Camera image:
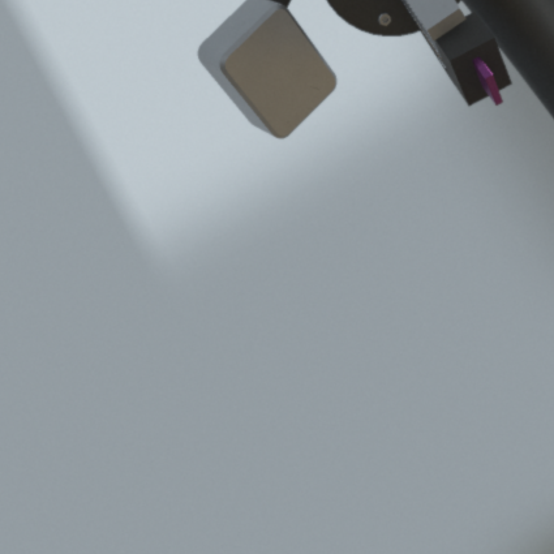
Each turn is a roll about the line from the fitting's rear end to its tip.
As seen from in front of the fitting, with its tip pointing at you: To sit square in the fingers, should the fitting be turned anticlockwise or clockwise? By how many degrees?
Anticlockwise, 8°
